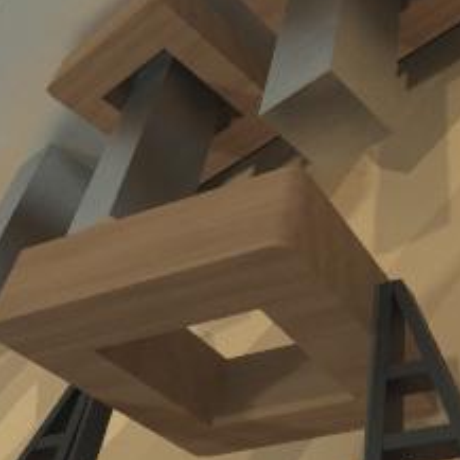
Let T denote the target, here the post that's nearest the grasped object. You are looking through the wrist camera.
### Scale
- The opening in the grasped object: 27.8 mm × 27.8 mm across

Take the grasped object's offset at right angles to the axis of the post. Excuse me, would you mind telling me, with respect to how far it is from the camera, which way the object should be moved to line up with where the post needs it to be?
Nearer the camera
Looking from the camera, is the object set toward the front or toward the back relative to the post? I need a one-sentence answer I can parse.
It is set toward the back.
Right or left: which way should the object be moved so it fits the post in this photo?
right
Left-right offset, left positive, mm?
8.0 mm
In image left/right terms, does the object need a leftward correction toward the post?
No
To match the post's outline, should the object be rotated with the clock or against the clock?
against
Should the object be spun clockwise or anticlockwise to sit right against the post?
anticlockwise
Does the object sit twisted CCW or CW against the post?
It sits twisted 13.7° CW.
